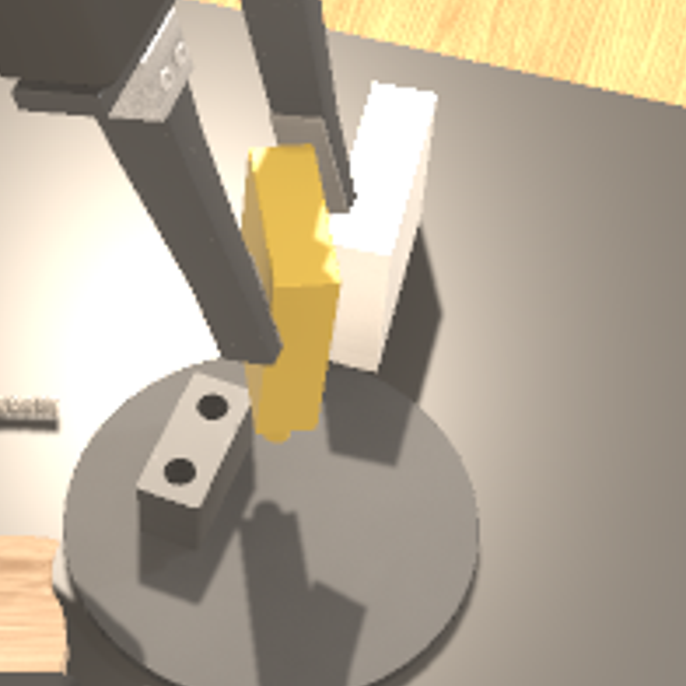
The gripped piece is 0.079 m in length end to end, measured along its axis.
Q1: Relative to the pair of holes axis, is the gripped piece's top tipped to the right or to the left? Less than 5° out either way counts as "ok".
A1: ok
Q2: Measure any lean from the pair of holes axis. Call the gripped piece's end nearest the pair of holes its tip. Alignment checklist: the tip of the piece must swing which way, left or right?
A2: right
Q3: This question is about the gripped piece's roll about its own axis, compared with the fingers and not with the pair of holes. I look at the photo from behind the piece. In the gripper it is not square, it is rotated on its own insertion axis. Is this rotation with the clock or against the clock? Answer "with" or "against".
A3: against
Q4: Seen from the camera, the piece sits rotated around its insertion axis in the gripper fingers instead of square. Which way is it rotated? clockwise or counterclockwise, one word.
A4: counterclockwise
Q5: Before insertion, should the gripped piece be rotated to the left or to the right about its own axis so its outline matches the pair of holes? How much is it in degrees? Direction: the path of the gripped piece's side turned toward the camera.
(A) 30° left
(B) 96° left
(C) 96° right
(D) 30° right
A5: A
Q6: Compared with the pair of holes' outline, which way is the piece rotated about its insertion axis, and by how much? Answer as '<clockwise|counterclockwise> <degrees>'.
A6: counterclockwise 30
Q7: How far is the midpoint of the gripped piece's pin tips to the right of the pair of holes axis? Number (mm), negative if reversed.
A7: 20.9
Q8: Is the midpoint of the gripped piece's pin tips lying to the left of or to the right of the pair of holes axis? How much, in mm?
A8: Right, 20.9 mm
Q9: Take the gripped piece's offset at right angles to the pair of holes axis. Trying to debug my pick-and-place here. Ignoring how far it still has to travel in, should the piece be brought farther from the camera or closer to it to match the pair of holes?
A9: Closer
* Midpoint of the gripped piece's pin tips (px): (269, 396)
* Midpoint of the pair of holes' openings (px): (196, 439)
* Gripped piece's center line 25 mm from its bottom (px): (276, 343)
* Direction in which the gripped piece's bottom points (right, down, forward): [-0.03, 0.49, 0.87]
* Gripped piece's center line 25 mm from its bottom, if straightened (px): (272, 343)
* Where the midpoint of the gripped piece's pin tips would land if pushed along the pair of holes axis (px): (268, 423)
